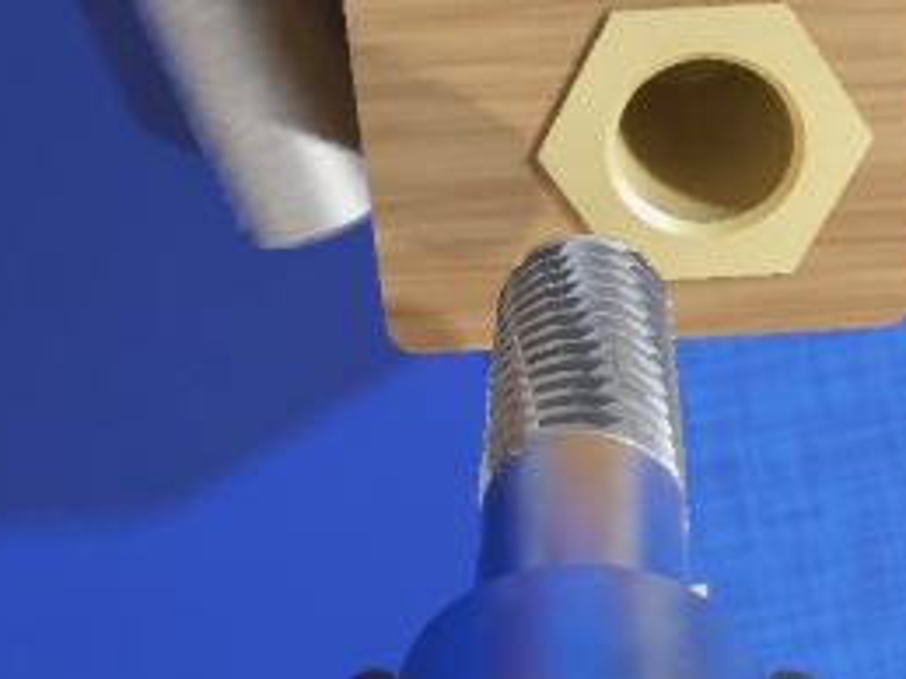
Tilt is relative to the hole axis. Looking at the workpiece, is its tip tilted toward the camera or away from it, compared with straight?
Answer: toward
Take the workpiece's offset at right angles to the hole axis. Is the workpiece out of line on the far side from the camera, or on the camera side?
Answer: On the far side from the camera, 13.1 mm.
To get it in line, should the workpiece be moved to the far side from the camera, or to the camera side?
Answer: To the camera side, 13.1 mm.
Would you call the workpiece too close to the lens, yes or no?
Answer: No
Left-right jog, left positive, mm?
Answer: -15.1 mm
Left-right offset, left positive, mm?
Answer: 15.1 mm
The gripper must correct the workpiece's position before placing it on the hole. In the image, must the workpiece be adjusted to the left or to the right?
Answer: To the right
